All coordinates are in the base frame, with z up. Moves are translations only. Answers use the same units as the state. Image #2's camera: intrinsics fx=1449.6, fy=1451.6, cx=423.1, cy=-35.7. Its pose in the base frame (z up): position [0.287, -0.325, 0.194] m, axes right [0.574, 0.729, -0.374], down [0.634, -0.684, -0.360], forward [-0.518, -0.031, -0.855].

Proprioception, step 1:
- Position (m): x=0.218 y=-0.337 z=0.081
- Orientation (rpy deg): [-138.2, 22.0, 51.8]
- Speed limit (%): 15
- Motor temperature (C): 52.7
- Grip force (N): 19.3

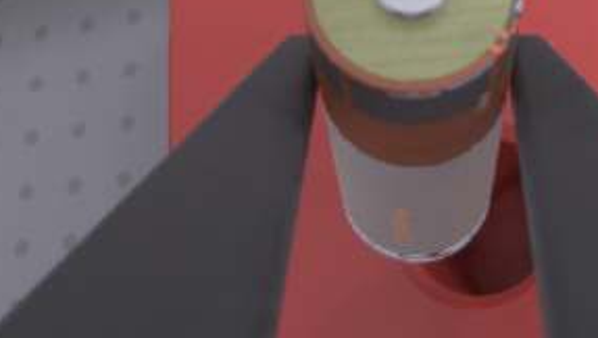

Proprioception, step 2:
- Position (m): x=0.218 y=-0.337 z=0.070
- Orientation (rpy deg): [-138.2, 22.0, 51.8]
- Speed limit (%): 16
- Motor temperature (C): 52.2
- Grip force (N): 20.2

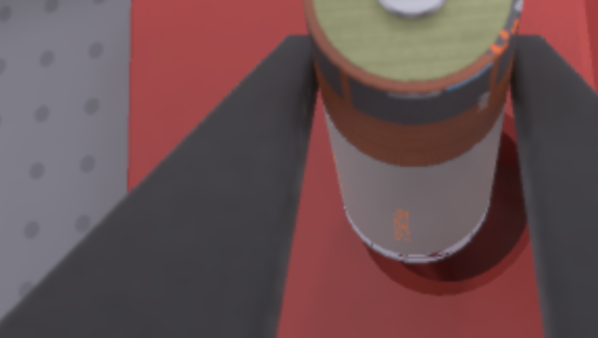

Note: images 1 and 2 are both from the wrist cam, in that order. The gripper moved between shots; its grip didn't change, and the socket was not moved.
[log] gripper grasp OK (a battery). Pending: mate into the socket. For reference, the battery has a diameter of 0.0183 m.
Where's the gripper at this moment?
x=0.218 y=-0.337 z=0.070
